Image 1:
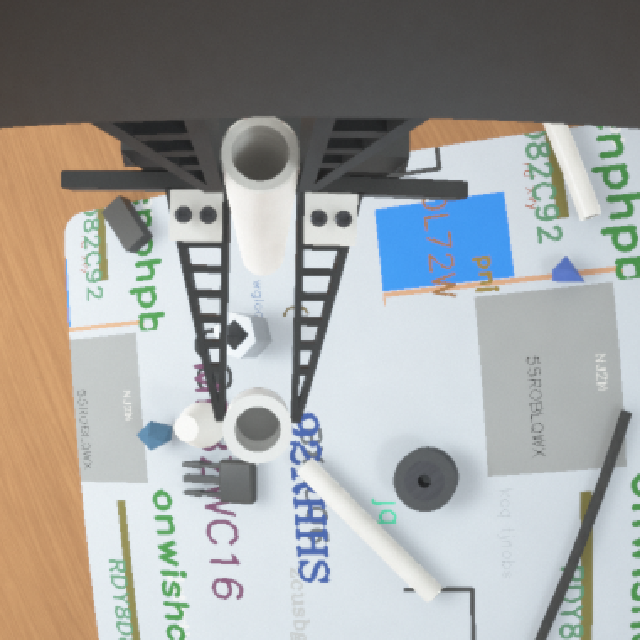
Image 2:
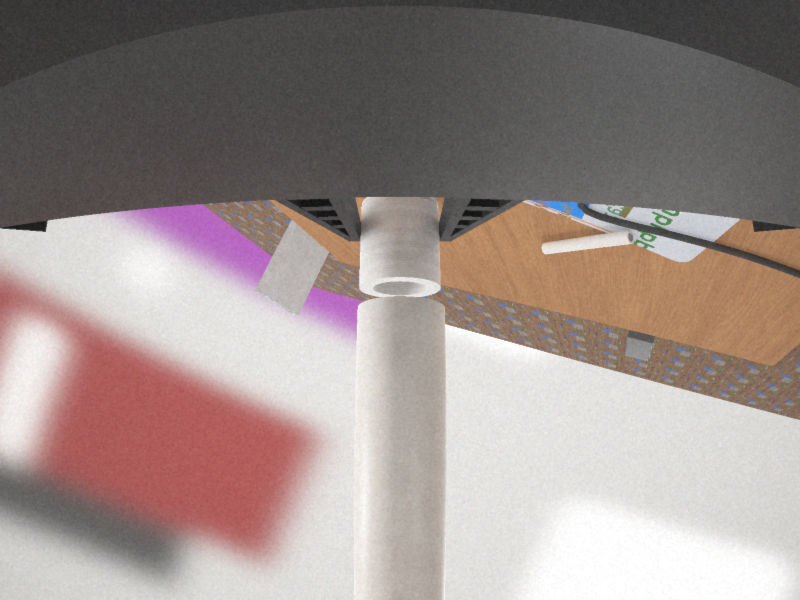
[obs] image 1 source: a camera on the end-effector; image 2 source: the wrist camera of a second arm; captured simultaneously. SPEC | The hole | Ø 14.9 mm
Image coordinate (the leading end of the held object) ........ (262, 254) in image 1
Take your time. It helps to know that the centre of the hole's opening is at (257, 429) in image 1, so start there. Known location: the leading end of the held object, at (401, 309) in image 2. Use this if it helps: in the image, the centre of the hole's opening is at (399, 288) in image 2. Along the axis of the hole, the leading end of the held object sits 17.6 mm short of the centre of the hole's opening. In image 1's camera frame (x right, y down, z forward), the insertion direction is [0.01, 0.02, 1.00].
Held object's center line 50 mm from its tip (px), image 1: (262, 222)
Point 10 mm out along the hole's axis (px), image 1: (257, 434)
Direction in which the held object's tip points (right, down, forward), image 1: [0.02, 0.08, 1.00]
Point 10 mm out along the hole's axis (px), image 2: (399, 324)
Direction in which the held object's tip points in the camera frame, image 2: [0.01, -0.96, 0.29]
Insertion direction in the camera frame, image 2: [0.00, -0.97, 0.23]
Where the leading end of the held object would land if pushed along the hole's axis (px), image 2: (401, 198)
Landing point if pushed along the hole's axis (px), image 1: (262, 259)
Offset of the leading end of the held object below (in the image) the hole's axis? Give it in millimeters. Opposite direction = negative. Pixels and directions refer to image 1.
-54.4
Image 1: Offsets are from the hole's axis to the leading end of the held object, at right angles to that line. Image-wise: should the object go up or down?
Down
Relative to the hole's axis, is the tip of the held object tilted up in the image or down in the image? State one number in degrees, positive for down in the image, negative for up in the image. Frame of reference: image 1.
3.4
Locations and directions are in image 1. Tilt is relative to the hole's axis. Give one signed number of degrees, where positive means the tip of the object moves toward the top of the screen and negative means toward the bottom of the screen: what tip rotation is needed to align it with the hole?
3.4
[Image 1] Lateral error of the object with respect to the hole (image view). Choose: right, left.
Right
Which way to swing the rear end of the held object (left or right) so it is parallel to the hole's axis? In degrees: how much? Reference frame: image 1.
Right, 0.3°
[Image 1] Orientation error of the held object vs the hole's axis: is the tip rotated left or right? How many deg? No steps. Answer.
Right, 0.3°
